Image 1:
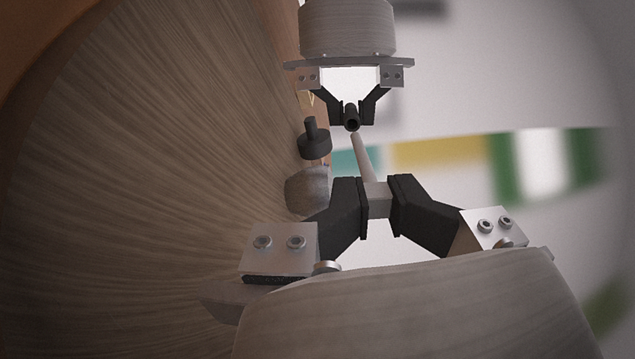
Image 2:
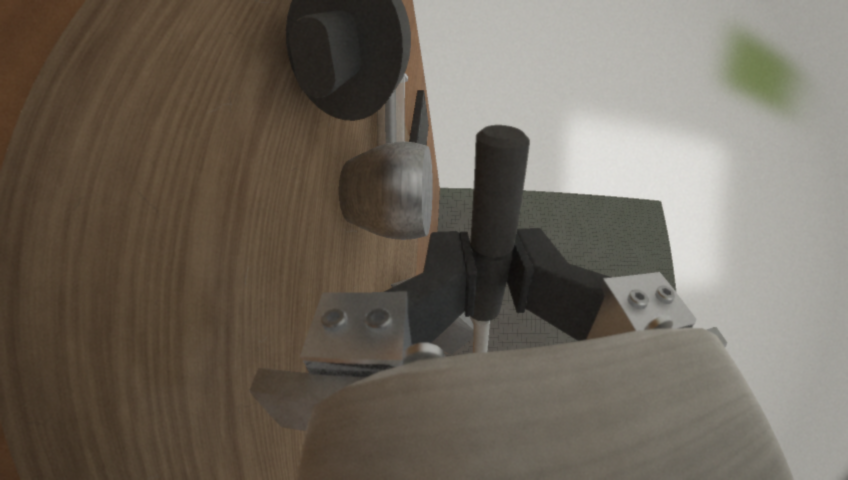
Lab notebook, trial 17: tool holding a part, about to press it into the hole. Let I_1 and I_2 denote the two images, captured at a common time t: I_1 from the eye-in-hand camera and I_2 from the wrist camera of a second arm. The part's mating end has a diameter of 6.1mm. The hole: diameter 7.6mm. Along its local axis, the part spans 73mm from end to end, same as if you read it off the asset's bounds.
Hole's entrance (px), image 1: [352, 124]
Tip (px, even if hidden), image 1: [354, 135]
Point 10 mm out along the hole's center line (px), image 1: [352, 128]
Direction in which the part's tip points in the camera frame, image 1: [0.03, -0.52, 0.86]
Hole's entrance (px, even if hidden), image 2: [482, 307]
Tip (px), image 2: [481, 317]
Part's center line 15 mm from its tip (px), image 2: [480, 336]
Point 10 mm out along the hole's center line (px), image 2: [480, 324]
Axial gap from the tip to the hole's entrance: 11.7 mm
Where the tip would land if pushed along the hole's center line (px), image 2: [485, 296]
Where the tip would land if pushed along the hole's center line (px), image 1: [354, 130]
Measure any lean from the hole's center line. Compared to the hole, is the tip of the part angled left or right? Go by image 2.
Left.
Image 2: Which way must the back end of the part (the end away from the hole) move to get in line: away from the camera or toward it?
Toward it
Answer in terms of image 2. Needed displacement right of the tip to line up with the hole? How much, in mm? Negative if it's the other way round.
-0.1
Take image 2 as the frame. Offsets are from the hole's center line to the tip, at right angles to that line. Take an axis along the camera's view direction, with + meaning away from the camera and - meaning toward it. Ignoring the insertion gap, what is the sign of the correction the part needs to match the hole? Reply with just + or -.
-
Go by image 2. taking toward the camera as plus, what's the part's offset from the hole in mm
-4.7 mm
